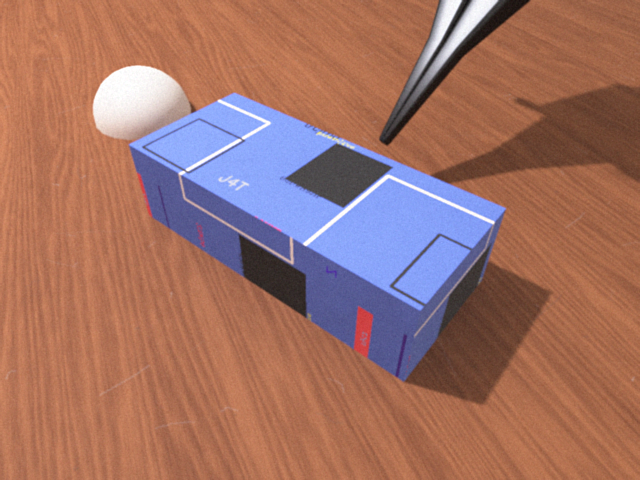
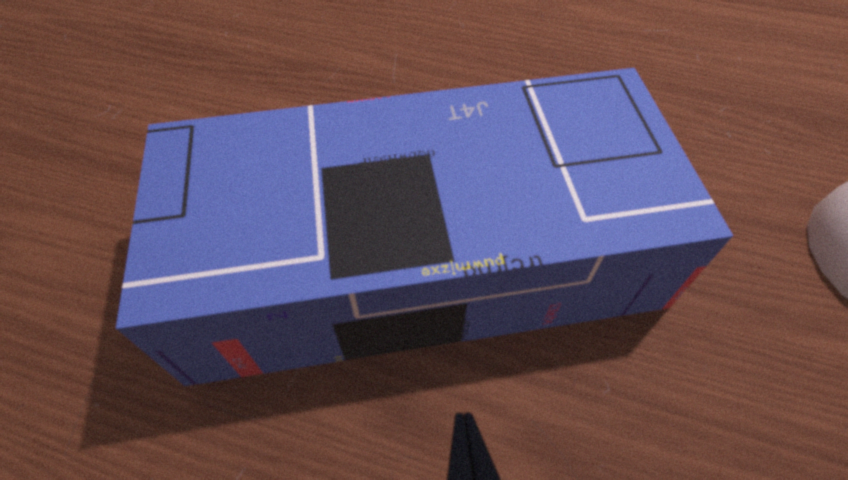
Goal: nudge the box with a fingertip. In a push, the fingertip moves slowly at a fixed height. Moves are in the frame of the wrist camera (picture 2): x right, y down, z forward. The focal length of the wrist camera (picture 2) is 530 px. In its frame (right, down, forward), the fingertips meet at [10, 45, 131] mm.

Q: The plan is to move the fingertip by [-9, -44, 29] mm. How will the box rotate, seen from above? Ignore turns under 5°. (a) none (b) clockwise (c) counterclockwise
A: a

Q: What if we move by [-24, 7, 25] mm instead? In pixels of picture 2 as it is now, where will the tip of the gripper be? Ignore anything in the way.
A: [375, 415]
